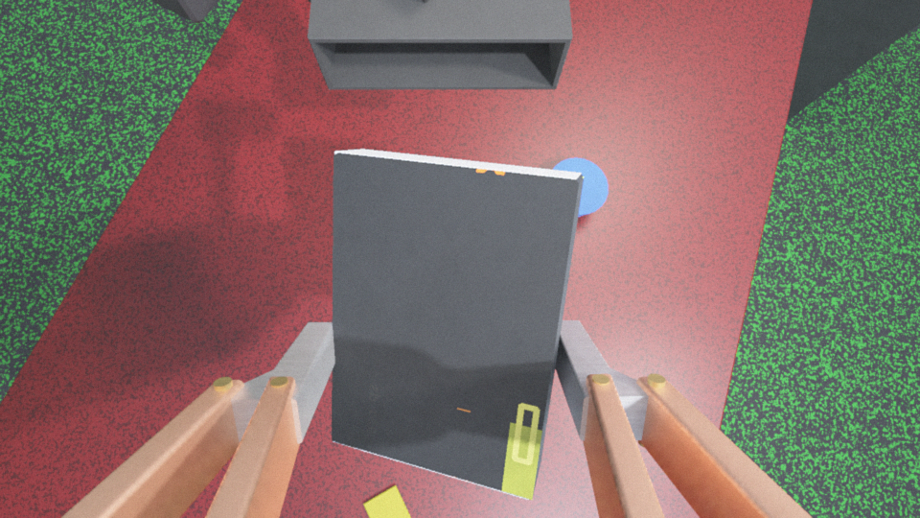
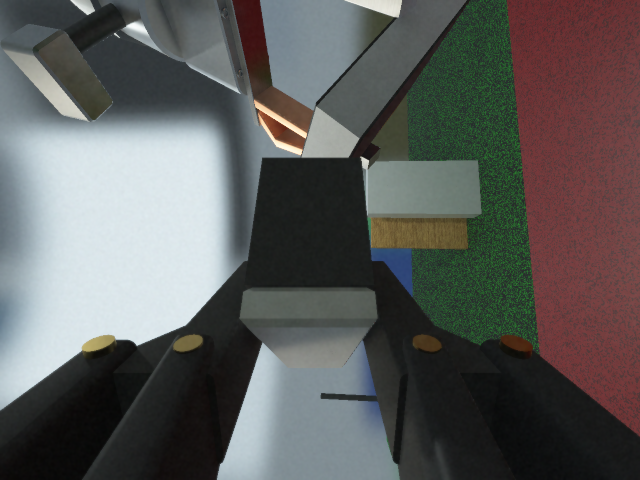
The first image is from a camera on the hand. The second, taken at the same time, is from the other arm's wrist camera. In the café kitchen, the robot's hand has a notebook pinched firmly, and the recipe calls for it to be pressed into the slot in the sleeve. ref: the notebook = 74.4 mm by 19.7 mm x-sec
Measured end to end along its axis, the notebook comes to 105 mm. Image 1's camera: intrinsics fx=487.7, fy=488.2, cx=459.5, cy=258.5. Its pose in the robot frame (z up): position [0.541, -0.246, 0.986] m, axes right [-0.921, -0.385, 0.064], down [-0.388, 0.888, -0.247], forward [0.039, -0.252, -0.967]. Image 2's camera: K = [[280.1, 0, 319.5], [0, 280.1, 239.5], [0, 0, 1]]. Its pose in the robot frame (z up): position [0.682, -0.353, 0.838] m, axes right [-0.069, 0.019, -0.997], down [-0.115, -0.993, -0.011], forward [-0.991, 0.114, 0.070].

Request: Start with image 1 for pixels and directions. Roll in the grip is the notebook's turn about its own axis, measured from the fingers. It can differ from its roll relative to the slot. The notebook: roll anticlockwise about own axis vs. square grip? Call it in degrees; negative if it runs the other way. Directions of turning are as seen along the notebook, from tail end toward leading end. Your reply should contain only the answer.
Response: 18.3
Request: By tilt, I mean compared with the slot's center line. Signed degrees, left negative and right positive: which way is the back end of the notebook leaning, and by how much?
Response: -4.4°
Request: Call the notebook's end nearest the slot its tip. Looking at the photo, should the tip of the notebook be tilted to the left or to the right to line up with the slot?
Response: To the left.
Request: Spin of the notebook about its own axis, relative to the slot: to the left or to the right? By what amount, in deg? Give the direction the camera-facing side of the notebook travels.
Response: 16.9° left
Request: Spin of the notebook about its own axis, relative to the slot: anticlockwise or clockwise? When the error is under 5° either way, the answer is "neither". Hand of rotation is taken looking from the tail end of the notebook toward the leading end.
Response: anticlockwise
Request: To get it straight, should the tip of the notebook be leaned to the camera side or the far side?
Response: Lean it 33.3° to the far side.
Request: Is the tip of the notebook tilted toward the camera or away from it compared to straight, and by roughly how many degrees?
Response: Toward the camera, 33.3°
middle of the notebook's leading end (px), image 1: (458, 162)
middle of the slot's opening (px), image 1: (441, 66)
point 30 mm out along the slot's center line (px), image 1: (441, 148)
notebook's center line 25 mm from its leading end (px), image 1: (452, 241)
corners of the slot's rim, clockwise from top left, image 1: (314, 42), (565, 42), (552, 86), (332, 87)
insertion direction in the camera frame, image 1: [-0.01, -0.96, 0.29]
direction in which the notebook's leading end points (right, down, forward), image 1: [0.08, -0.96, -0.28]
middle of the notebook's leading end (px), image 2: (315, 175)
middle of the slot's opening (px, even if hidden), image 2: (314, 235)
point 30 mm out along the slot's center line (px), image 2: (315, 176)
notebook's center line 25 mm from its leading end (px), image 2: (343, 140)
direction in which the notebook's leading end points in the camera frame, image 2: [-0.55, 0.77, -0.34]
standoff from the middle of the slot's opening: 35 mm
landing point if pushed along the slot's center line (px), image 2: (314, 242)
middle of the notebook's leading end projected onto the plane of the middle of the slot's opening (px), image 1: (457, 66)
